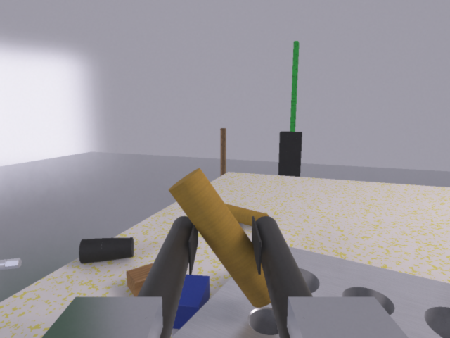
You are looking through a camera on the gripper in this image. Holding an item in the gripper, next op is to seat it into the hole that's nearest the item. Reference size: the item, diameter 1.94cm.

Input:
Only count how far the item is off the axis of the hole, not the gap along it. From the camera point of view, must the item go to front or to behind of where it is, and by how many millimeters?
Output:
To front, 6.4 mm
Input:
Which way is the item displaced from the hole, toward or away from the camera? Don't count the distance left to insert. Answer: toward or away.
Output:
away
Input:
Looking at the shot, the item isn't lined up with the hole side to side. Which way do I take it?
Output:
Right
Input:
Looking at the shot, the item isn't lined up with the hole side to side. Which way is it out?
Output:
Left
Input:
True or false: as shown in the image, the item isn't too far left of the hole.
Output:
False
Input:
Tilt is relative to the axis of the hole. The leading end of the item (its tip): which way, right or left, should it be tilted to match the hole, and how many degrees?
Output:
Left, 34°
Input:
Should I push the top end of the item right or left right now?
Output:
Right
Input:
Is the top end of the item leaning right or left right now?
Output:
Left
